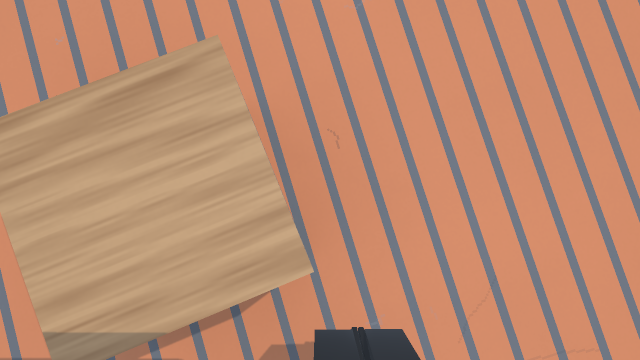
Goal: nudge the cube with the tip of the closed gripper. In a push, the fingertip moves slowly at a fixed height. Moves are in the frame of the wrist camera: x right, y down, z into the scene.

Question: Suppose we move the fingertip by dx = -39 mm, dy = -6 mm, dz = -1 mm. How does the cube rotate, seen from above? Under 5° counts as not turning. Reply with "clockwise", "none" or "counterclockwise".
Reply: clockwise

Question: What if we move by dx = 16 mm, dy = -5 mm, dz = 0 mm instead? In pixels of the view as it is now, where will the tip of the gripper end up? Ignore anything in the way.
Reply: (443, 319)
